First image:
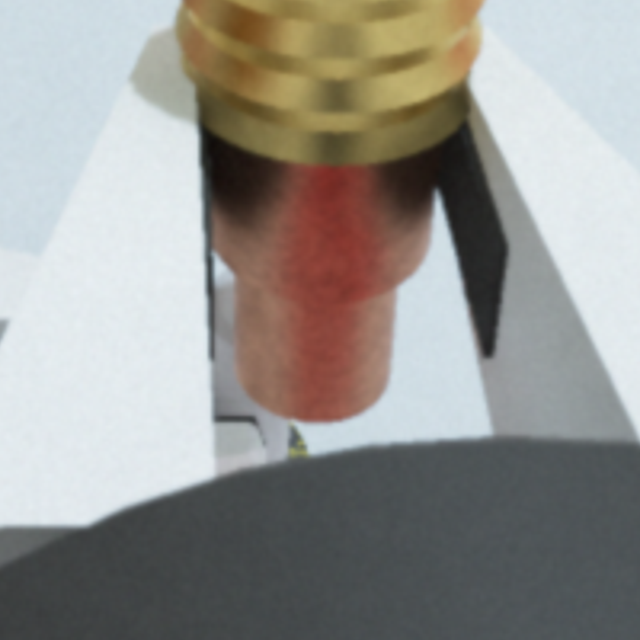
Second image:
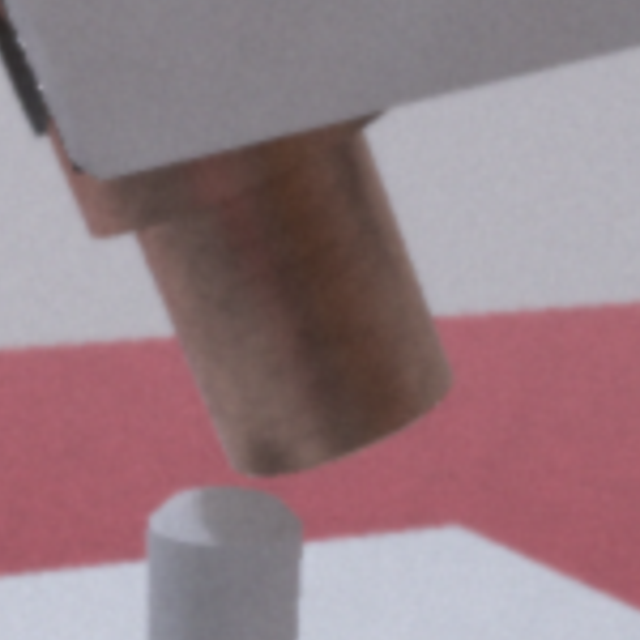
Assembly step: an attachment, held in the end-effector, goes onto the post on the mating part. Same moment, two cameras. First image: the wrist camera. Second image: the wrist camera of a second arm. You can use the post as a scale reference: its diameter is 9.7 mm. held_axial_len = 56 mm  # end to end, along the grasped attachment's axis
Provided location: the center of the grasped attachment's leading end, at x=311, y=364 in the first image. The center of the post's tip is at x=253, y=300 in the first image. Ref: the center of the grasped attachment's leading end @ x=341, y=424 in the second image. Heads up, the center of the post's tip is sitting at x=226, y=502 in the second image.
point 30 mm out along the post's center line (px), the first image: x=257, y=162
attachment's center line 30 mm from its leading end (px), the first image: x=322, y=111
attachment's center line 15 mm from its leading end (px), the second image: x=256, y=205
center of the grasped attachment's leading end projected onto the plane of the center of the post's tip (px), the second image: x=338, y=477
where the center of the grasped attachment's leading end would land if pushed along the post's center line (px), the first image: x=310, y=376

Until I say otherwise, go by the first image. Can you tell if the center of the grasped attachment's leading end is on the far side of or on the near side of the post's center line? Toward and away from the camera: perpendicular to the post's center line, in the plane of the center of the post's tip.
near side

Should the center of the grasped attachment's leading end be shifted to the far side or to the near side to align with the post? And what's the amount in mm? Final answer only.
far side, 7.3 mm

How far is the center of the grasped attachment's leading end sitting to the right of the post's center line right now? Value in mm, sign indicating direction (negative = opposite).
+6.1

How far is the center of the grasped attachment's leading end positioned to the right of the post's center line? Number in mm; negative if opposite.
+6.1

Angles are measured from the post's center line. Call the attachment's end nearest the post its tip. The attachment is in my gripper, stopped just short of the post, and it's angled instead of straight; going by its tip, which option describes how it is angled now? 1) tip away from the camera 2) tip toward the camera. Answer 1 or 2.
2

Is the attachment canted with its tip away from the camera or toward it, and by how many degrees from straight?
Tip toward the camera, 23.7°

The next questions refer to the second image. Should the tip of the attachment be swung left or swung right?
It should be swung left.

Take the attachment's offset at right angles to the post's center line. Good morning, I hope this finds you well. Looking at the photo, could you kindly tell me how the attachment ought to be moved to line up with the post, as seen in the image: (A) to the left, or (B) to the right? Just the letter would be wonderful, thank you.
A

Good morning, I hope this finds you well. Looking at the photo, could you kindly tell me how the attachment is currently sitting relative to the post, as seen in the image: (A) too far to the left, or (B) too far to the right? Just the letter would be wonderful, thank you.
B
